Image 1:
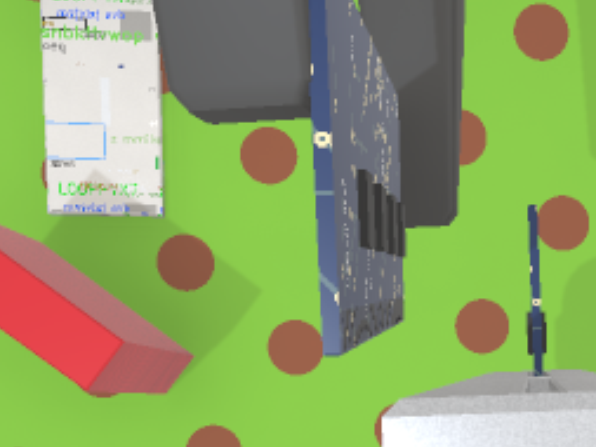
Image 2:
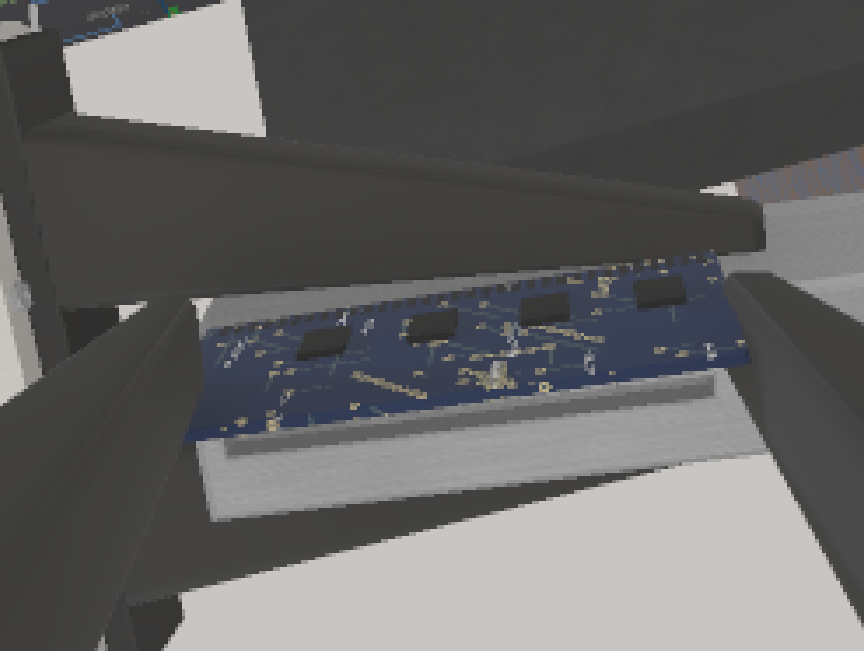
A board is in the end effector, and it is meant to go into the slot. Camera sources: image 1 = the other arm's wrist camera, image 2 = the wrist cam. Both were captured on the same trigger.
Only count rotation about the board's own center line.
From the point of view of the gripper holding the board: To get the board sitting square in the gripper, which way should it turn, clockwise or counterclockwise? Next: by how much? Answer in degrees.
Clockwise, 8°
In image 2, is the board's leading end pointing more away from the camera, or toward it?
Away
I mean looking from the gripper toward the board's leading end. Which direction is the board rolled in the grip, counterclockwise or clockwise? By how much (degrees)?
Counterclockwise, 8°
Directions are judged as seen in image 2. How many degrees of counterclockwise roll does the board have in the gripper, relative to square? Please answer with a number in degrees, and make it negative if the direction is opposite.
8
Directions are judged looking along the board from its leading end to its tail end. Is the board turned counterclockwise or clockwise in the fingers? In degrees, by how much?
Clockwise, 8°
